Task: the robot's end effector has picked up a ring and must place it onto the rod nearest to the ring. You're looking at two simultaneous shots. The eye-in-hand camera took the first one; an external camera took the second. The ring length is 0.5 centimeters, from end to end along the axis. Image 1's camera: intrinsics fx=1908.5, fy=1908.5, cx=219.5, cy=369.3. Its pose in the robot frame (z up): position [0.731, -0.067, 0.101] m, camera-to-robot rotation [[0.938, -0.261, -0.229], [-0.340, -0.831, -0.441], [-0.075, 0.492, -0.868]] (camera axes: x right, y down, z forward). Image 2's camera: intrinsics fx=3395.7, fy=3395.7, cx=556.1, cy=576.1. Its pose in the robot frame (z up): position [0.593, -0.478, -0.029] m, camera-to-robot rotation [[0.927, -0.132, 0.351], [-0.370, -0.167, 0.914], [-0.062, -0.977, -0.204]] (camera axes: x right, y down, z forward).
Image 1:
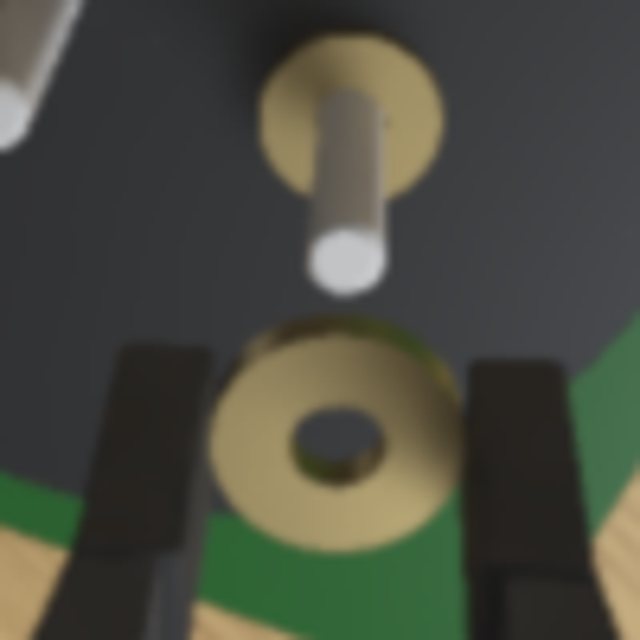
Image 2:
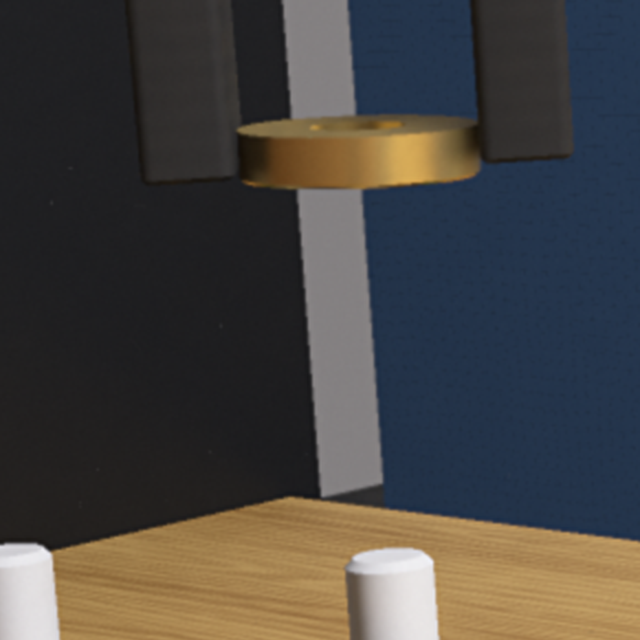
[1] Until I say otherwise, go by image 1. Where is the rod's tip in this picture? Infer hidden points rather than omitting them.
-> (344, 259)

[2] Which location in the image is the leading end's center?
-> (337, 419)

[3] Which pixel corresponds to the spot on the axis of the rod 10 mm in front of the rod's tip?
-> (343, 300)

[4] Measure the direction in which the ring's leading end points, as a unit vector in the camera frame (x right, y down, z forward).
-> [0.04, -0.51, 0.86]

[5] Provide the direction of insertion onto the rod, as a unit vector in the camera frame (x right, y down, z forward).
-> [0.08, -0.49, 0.87]

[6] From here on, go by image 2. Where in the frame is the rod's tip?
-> (388, 555)

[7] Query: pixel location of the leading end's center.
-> (359, 176)

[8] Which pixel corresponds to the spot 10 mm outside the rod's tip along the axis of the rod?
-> (380, 458)

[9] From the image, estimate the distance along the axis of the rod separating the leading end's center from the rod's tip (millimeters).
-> 38.2 mm

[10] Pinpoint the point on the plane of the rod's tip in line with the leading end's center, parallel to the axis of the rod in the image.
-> (387, 552)

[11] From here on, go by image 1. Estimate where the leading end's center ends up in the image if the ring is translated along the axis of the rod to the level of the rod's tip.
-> (344, 247)

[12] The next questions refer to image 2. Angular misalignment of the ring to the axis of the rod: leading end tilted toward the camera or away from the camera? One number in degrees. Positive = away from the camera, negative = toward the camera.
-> 1

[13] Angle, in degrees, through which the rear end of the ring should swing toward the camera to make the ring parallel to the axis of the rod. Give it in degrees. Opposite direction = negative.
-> -1

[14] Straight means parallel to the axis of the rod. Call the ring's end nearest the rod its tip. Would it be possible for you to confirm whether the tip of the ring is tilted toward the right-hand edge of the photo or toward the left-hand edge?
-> It is tilted toward the left-hand edge.

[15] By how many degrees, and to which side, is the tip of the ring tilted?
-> 2° to the left

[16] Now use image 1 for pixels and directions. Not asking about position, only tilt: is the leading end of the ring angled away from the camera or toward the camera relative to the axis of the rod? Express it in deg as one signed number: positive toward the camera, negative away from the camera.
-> 1
